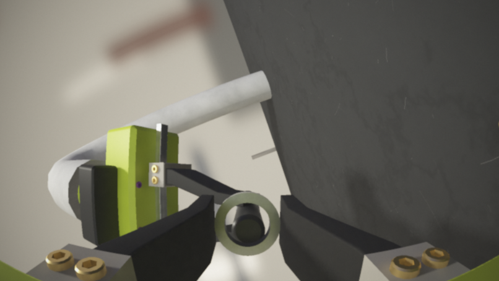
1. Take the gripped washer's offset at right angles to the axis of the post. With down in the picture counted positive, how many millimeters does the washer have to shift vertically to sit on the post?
4.5 mm
